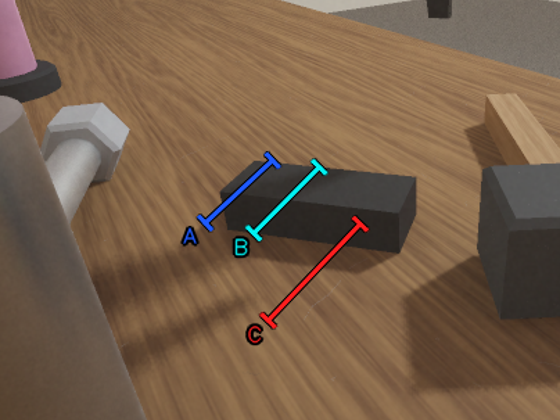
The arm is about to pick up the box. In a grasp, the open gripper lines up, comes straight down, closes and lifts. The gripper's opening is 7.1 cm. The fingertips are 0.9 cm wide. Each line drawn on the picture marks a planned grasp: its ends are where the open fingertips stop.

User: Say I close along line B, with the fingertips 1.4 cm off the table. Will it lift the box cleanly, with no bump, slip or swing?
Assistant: Yes
